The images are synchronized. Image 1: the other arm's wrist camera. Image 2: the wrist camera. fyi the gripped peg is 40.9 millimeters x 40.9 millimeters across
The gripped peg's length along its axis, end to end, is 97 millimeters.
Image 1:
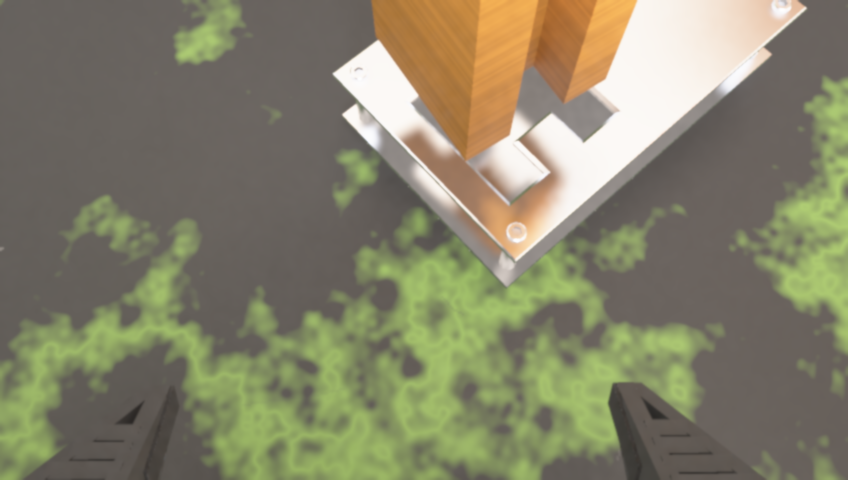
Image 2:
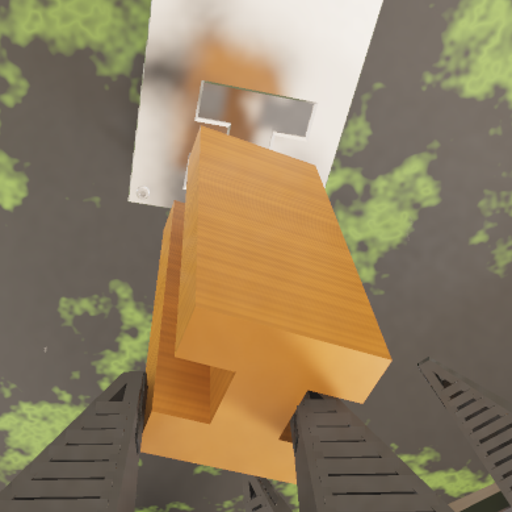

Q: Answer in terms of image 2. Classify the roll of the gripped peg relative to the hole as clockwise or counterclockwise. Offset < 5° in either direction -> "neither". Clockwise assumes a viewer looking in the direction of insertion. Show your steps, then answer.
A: Across its leading end, its midline runs from (181, 180) to (291, 215)
Matched to the hole, that would run from (179, 188) to (294, 208)
So it's rolled about 9° clockwise
So: Clockwise

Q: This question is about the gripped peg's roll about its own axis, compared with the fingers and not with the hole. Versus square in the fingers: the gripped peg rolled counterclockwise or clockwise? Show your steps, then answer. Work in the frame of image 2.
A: Across its leading end, its midline runs from (181, 180) to (291, 215)
Square in the fingers, that would run from (178, 198) to (296, 198)
So it's rolled about 20° clockwise
So: Clockwise

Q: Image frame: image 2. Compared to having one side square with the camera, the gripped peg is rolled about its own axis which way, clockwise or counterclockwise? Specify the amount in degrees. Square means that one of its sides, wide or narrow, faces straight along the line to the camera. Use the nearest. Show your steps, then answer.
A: Across its leading end, its midline runs from (181, 180) to (291, 215)
Square to the camera, that would run from (179, 204) to (296, 192)
So it's rolled about 26° clockwise
So: Clockwise, 26°

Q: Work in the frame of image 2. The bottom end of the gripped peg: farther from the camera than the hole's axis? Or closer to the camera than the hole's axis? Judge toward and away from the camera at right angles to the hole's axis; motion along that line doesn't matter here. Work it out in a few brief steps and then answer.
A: Image 2: leading end at (237, 198), hole at (248, 147)
Image 1: leading end at (489, 57), hole at (512, 105)
Let g be the gap along the axis, d the offset away from image 2's camera, and s the offset to the right in image 2
s ≈ -6.2 mm
In image 2 it looks 16.6 mm out along the axis: 0.37 g + 0.93 d + 0.03 s = 16.6
In image 1 it looks 10.5 mm out along the axis: 0.5 g - 0.82 d - 0.27 s = 10.5
Solving: g = 28.6 mm, d = 6.7 mm
So: Farther

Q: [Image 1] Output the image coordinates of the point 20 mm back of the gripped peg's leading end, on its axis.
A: (495, 7)

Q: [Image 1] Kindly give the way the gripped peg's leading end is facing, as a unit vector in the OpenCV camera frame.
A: [0.01, 0.33, 0.94]

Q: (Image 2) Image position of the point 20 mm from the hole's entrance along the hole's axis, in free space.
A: (251, 168)

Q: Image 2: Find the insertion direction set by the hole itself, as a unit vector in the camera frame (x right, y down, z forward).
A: [-0.05, -0.53, 0.84]

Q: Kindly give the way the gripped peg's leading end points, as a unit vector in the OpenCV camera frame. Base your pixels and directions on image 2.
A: [-0.05, -0.53, 0.84]

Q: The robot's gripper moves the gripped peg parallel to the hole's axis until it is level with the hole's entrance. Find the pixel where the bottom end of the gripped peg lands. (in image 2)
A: (234, 165)

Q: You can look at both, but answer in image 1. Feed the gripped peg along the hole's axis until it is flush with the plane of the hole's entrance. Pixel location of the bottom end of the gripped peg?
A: (482, 114)

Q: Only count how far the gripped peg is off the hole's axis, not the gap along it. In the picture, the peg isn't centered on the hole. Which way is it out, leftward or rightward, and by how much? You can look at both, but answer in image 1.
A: Leftward, 8.1 mm

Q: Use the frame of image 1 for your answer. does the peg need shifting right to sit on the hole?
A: yes
